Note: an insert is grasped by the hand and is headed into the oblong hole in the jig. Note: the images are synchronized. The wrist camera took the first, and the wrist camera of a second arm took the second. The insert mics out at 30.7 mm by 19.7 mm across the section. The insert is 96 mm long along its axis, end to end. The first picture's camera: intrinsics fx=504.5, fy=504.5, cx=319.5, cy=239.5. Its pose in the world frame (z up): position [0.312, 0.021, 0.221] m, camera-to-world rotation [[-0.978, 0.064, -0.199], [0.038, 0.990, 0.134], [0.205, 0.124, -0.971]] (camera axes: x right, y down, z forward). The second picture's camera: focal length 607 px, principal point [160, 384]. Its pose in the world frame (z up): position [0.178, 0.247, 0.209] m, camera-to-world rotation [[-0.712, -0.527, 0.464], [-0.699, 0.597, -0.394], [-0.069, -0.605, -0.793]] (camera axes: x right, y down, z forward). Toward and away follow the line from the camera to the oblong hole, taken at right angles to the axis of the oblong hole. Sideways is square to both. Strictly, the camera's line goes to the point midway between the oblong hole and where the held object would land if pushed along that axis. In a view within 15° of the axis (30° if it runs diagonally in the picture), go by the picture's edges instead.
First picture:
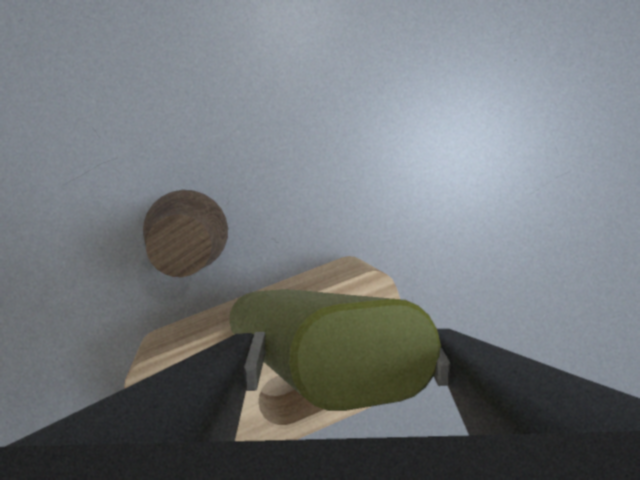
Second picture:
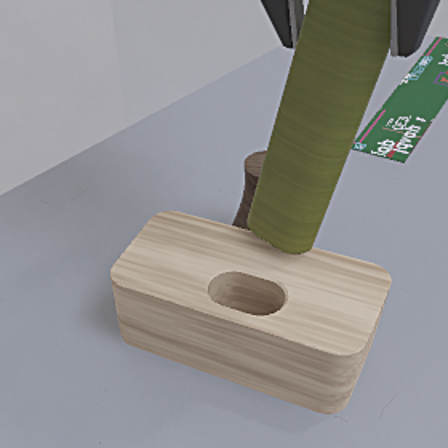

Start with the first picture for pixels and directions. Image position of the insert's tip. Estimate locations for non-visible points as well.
[270, 317]
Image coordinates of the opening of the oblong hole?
[298, 395]
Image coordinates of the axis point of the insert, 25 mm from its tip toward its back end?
[286, 322]
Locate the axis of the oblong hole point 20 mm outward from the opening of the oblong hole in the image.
[308, 419]
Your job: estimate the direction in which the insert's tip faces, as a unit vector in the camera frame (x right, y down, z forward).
[-0.29, 0.07, 0.95]
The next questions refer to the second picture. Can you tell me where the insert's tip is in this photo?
[278, 235]
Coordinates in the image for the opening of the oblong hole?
[246, 291]
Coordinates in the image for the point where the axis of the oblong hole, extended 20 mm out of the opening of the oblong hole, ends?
[248, 251]
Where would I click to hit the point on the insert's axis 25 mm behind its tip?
[296, 181]
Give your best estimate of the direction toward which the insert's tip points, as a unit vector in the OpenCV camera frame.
[-0.13, 0.65, 0.75]
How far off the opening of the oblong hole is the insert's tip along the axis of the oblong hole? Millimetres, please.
2.5 mm
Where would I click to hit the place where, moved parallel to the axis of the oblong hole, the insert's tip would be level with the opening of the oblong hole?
[278, 239]
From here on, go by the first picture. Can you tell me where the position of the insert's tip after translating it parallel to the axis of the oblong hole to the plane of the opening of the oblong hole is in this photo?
[270, 315]
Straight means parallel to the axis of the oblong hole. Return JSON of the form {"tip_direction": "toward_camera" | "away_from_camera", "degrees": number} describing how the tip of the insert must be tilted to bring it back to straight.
{"tip_direction": "toward_camera", "degrees": 9}
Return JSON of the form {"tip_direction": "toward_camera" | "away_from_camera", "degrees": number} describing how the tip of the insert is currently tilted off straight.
{"tip_direction": "away_from_camera", "degrees": 9}
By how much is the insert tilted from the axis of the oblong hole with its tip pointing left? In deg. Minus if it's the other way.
9
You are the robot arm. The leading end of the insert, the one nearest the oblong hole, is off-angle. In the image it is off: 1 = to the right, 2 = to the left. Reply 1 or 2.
2
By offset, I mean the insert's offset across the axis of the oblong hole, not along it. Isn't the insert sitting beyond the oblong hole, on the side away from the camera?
No
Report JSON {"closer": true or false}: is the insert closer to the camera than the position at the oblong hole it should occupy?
{"closer": true}
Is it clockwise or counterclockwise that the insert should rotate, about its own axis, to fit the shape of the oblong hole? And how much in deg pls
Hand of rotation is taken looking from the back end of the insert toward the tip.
17 deg counterclockwise
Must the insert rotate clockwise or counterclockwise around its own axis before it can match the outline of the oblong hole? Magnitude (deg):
17 deg counterclockwise
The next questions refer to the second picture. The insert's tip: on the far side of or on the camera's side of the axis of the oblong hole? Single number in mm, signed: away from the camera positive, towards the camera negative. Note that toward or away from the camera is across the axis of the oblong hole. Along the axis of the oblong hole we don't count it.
32.1
